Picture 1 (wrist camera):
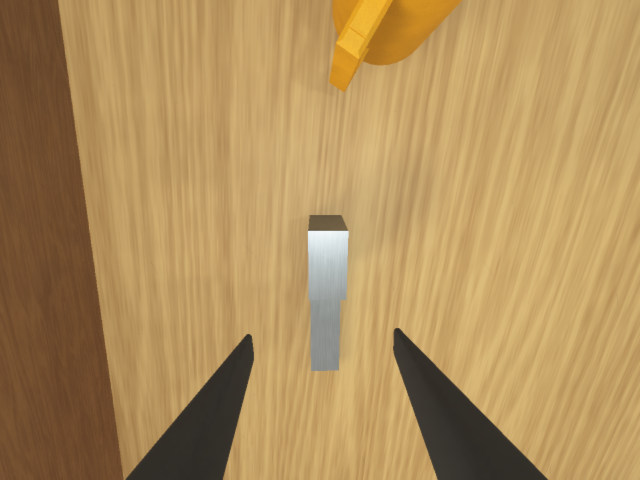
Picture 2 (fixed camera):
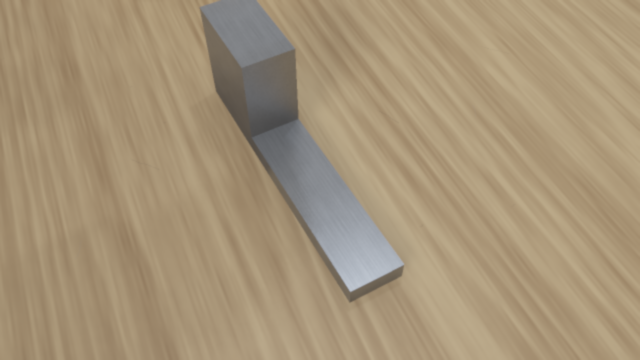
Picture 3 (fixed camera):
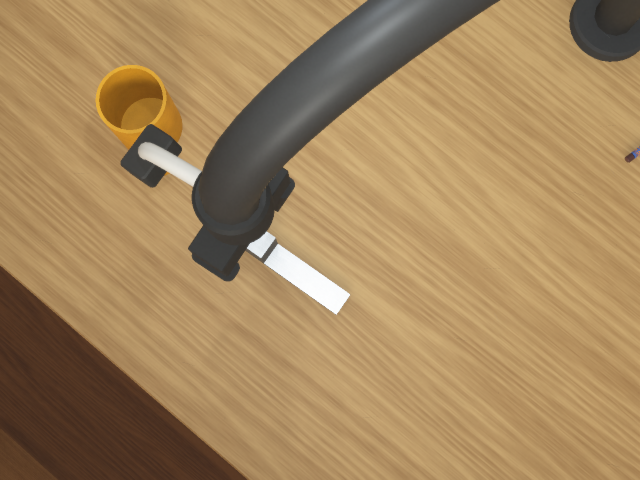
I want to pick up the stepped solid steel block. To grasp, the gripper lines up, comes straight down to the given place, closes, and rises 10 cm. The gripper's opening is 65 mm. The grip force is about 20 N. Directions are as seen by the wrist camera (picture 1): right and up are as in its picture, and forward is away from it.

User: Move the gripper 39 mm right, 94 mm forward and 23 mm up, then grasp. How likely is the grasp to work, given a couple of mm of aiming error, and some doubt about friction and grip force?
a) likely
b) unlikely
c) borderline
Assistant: b
